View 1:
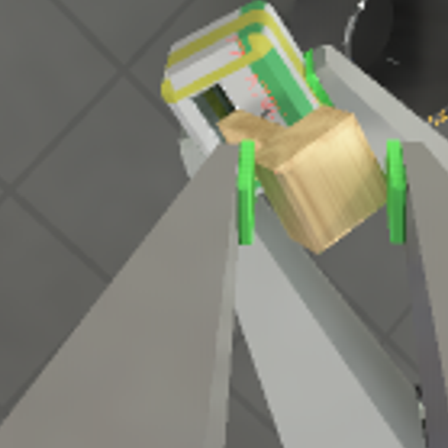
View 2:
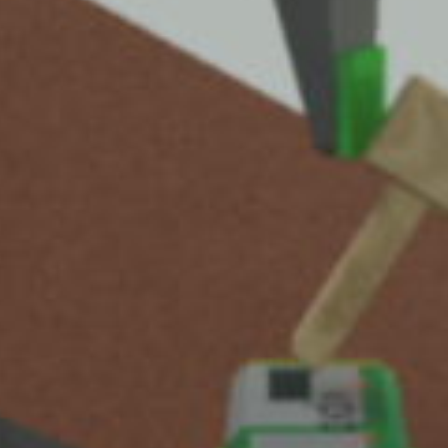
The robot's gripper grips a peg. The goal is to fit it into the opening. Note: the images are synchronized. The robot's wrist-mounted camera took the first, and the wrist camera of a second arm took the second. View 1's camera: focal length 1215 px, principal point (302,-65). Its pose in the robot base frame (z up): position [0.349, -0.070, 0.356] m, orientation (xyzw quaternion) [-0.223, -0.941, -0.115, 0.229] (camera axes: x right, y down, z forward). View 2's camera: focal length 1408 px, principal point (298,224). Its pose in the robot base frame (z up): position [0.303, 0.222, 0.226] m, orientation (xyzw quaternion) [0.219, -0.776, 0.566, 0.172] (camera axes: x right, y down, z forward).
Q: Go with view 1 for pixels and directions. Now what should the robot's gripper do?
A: Tilt the peg's rear end 23.0° to the left and 21.9° away from the viewer, pivoting on its tip. Roll it 4.8° anticlockwise, as seen from its rear end. Shift the peg 4.2 mm to the left and 1.4 mm toward the viewer. Then push it straight in.
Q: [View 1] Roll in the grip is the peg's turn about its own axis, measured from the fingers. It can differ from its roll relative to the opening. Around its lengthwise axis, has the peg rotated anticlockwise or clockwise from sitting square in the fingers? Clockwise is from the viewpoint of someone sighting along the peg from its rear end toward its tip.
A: anticlockwise
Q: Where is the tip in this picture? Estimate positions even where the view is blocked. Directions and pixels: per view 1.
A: (240,141)
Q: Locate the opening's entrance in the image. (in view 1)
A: (221,117)
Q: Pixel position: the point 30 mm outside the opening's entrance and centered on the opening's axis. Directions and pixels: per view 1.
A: (210,200)
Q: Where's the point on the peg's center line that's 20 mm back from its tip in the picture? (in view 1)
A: (283,160)
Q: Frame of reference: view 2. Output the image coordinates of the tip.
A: (306,354)
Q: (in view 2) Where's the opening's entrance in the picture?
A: (289,383)
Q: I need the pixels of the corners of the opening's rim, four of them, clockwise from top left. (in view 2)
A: (268,367), (311,367), (311,400), (266,400)
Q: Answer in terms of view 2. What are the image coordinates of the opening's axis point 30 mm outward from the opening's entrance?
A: (289,183)
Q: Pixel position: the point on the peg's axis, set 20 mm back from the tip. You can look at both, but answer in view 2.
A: (381,237)
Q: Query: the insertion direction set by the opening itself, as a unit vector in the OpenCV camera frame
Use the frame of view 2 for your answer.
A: [0.00, 0.96, 0.27]
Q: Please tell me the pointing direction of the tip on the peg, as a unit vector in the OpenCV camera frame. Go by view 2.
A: [-0.52, 0.83, 0.19]
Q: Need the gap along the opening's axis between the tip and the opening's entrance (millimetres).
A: 5.9 mm
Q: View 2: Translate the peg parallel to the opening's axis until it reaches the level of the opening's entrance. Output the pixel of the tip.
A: (306,393)
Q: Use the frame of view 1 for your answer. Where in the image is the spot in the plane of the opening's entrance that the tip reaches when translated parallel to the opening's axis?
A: (242,125)
